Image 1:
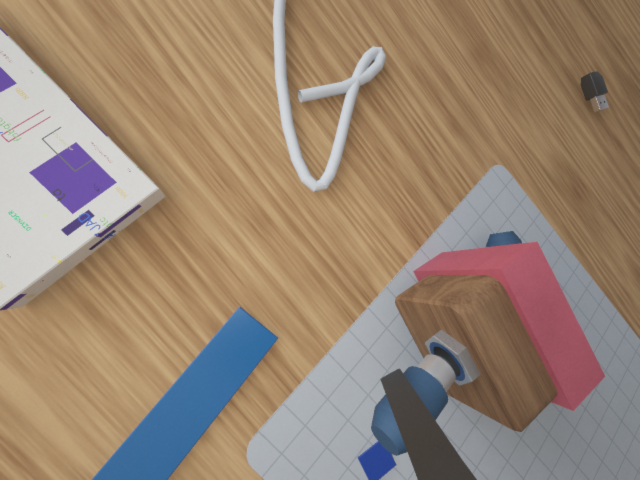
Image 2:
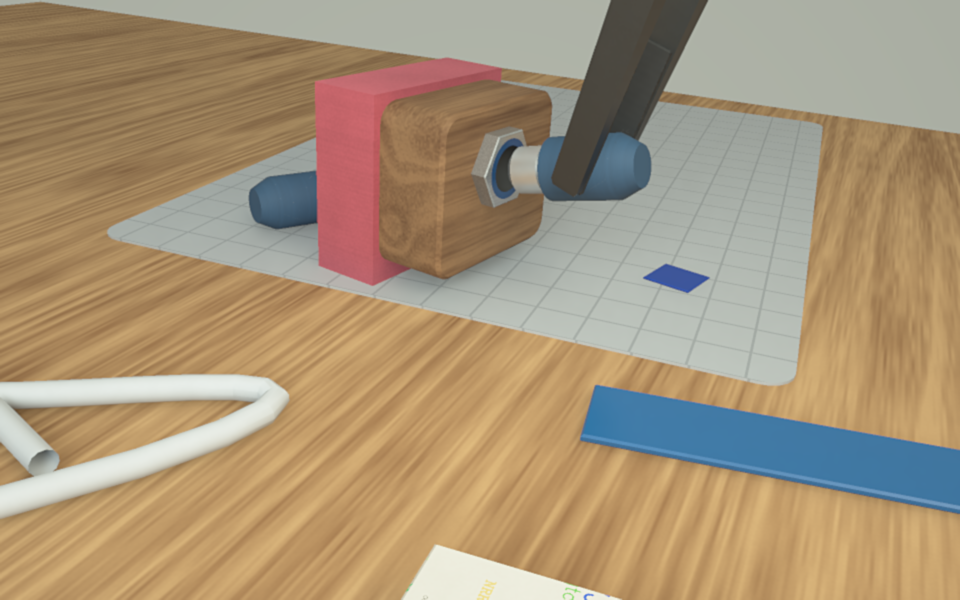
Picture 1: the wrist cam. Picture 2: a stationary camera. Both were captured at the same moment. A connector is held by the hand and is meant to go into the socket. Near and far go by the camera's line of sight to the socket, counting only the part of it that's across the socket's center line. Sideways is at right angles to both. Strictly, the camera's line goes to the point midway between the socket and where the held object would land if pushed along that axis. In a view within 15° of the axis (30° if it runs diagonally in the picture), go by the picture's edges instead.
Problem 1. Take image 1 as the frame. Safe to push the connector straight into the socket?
Not yet. Swing the connector's back end 10° toward the top of the picture and 10° to the far side, pivoting on its tip. Then guide it straight in.
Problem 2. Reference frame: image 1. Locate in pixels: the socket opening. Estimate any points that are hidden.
(446, 361)
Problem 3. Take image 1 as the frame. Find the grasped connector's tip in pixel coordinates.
(442, 364)
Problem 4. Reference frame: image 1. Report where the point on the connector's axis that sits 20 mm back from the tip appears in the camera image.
(418, 395)
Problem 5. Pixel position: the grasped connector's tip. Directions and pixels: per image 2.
(516, 170)
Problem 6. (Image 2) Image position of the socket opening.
(508, 168)
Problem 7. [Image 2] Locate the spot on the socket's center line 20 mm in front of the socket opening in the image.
(560, 182)
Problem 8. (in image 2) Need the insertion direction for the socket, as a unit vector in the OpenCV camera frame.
[-0.81, -0.29, 0.50]
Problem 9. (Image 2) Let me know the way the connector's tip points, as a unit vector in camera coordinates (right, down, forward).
[-0.83, -0.05, 0.56]
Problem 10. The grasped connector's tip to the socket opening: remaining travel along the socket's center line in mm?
3 mm
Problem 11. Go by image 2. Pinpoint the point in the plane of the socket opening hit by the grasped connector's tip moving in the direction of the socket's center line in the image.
(509, 168)
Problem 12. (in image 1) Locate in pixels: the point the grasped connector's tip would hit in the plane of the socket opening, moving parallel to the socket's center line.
(446, 361)
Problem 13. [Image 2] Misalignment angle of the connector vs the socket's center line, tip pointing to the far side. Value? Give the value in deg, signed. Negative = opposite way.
2
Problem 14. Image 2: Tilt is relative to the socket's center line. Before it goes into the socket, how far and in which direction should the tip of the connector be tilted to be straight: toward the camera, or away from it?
2° toward the camera
